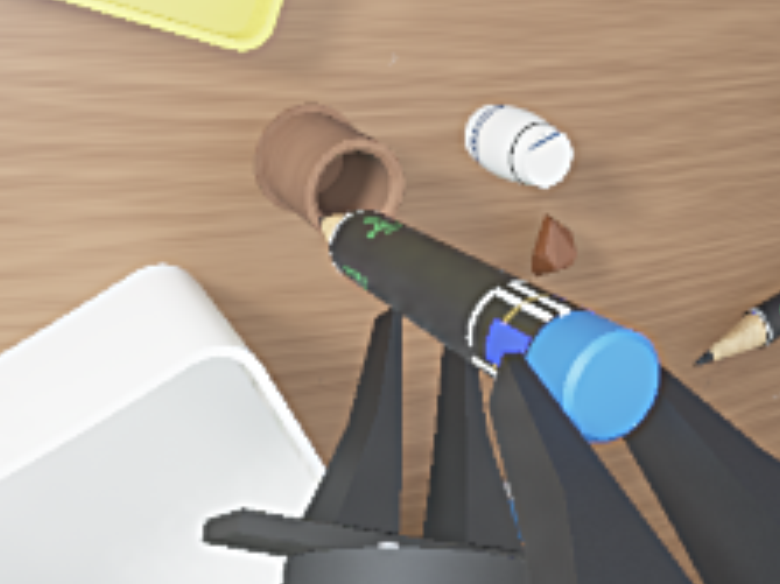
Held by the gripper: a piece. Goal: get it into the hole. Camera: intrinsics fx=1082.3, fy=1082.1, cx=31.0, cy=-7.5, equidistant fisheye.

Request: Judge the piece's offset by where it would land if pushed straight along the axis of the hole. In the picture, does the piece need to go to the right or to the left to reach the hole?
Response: It needs to go to the right.
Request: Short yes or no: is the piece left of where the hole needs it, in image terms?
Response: Yes
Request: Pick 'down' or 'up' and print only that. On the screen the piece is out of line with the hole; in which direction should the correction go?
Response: up
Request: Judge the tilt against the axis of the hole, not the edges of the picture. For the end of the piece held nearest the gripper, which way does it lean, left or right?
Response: left
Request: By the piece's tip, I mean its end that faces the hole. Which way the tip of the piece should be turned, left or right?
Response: It should be turned to the left.
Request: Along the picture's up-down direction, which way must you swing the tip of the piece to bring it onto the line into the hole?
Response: Upward
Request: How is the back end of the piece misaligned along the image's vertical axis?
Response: Tilted up
